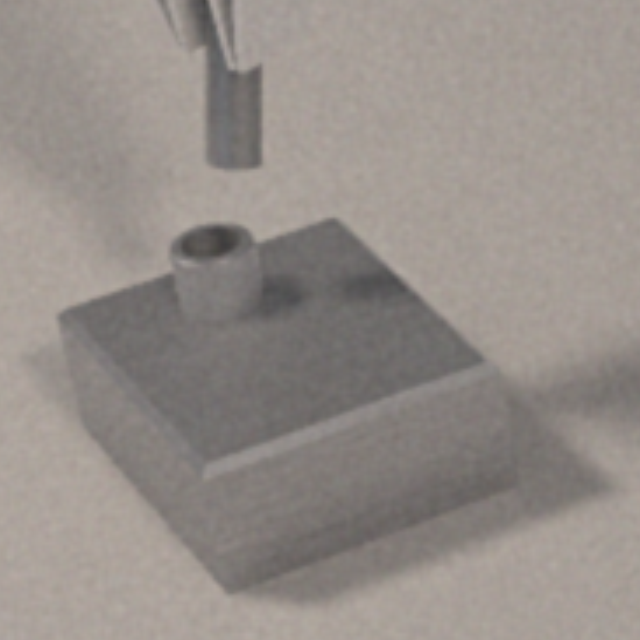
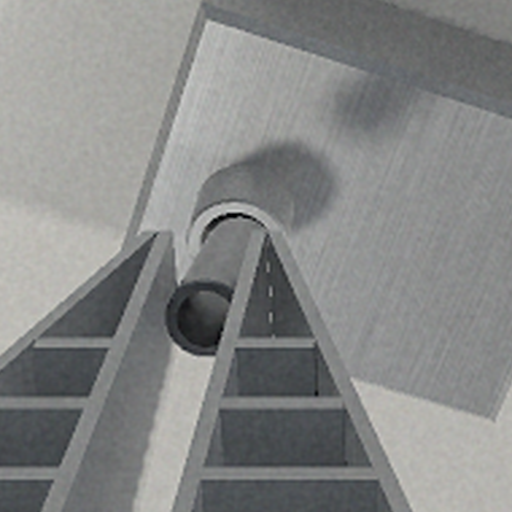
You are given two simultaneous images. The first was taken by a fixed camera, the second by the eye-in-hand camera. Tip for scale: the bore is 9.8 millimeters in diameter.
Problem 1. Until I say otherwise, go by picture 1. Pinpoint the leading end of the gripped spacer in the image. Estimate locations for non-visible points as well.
(234, 161)

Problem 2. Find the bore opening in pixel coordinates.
(210, 242)

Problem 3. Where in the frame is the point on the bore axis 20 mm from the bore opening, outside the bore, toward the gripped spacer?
(187, 130)

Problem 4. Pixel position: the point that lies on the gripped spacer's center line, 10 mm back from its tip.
(233, 100)

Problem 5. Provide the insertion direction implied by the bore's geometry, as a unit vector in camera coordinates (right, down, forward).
[0.06, 0.78, 0.63]

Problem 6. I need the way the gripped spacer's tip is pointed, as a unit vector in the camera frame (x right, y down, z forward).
[-0.08, 0.89, 0.46]

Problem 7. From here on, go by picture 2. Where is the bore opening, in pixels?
(236, 244)

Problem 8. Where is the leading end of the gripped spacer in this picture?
(240, 252)

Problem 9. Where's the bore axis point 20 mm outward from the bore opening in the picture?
(216, 325)

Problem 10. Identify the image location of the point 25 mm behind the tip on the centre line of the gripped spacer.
(208, 314)

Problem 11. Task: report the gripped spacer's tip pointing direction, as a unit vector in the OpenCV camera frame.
[0.01, -0.16, 0.99]

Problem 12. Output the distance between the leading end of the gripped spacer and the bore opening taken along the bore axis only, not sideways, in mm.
12.3 mm

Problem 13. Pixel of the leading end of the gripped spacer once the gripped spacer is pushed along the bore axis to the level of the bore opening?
(251, 205)

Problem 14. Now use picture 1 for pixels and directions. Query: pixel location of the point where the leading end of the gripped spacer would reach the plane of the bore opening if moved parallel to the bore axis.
(248, 230)

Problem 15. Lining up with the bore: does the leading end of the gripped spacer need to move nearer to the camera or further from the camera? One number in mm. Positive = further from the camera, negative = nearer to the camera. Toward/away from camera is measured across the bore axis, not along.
-1.8

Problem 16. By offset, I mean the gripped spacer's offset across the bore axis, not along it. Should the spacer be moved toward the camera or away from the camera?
toward the camera

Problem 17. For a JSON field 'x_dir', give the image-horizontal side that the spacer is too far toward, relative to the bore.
right

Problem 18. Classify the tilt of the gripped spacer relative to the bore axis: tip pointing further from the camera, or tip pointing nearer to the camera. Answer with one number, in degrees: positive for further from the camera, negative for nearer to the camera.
-9.3

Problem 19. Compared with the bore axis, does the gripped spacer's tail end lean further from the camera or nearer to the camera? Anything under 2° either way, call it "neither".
Further

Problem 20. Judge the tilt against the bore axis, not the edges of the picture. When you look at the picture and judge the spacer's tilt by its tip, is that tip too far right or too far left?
The tip is too far left.
